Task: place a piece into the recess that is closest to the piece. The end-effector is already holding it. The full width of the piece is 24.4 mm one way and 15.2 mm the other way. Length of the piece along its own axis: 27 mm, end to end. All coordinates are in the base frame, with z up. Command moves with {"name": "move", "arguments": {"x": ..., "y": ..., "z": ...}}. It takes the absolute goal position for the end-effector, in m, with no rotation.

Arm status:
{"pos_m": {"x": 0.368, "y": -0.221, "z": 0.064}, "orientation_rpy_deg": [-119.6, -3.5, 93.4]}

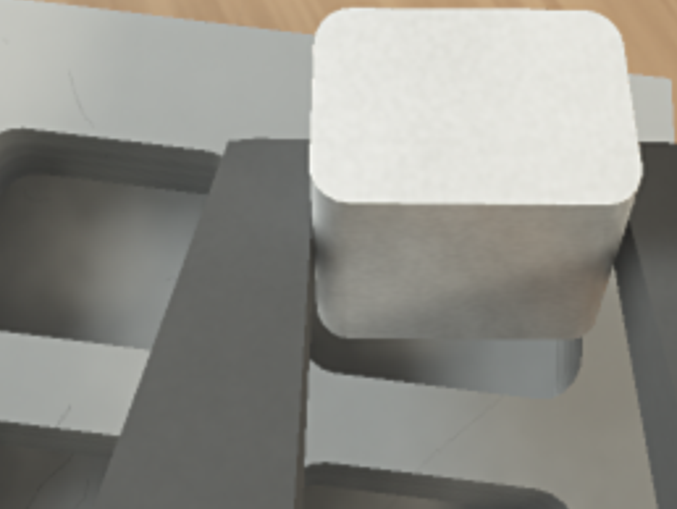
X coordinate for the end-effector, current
0.368
